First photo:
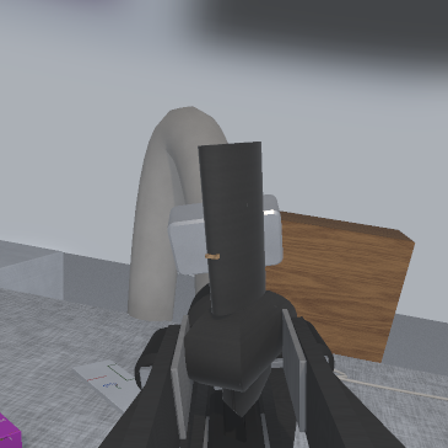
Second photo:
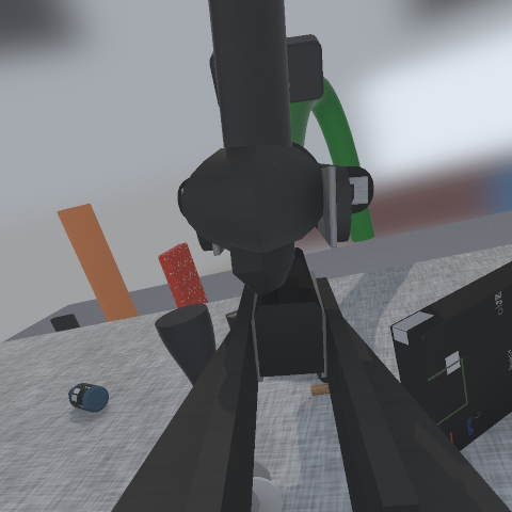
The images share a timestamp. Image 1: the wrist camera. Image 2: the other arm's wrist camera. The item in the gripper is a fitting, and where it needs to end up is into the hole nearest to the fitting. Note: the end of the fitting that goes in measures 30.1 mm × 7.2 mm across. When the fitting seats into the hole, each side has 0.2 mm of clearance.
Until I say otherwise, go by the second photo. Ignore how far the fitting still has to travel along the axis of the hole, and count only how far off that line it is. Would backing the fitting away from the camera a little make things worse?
No

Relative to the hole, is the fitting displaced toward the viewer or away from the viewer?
Toward the viewer

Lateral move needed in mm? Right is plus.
4.7 mm
